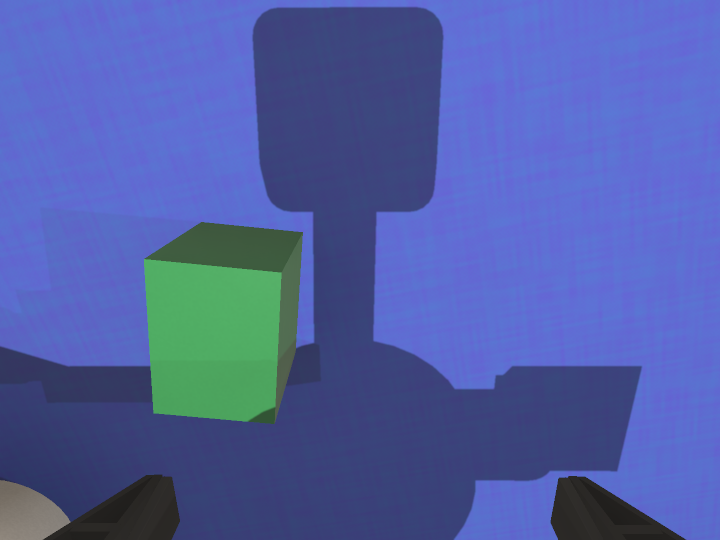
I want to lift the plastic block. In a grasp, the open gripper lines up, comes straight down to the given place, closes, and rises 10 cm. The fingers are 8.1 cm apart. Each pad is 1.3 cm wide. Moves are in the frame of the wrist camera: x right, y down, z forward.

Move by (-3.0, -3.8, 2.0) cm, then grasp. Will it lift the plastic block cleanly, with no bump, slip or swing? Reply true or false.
true

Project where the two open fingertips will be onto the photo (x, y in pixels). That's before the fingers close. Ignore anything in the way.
(94, 312) and (403, 312)

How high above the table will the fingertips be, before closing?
1.8 cm

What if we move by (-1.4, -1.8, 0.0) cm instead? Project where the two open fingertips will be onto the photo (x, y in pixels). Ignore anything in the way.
(114, 415) and (490, 416)
